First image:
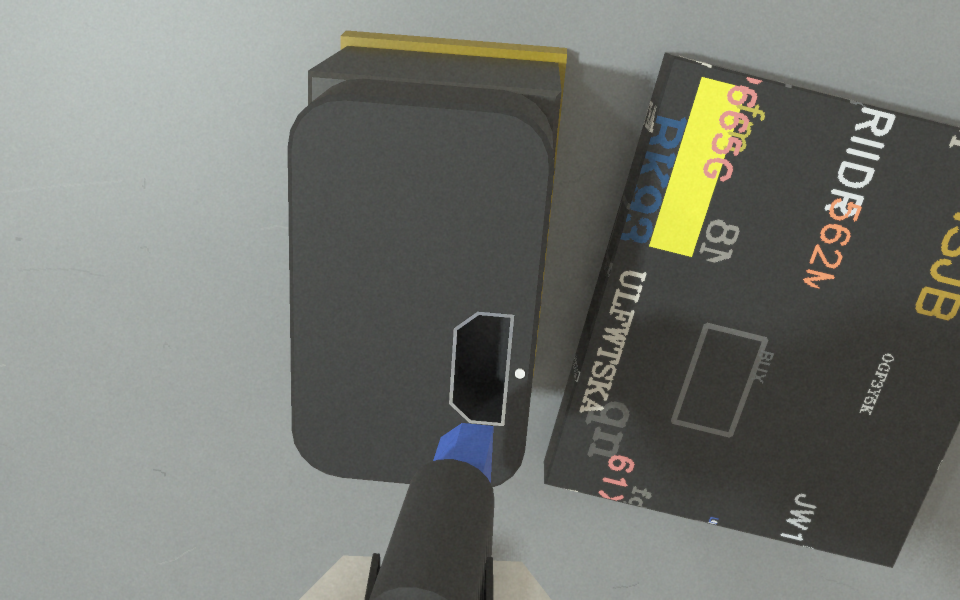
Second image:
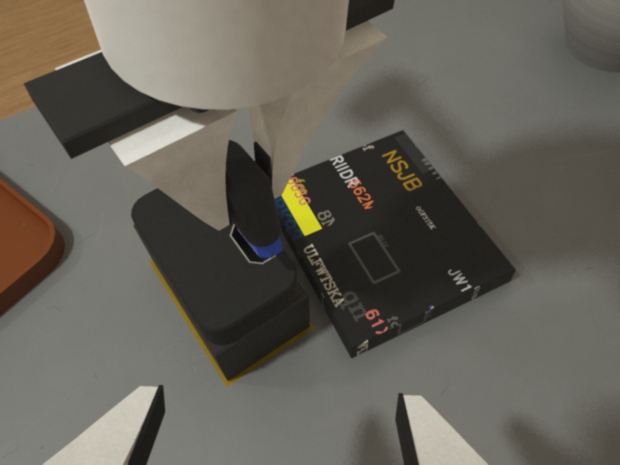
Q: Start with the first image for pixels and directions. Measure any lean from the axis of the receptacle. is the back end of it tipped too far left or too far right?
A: left
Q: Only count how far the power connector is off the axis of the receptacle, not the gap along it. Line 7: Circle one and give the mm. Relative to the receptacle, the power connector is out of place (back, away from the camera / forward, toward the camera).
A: Back, away from the camera, 10.9 mm
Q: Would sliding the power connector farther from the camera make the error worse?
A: Yes
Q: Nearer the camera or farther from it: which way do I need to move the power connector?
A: Nearer the camera.
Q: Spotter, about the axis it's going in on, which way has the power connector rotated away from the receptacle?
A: Counterclockwise
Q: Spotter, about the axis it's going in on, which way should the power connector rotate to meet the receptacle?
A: Clockwise
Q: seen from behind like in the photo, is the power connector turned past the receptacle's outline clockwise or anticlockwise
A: anticlockwise
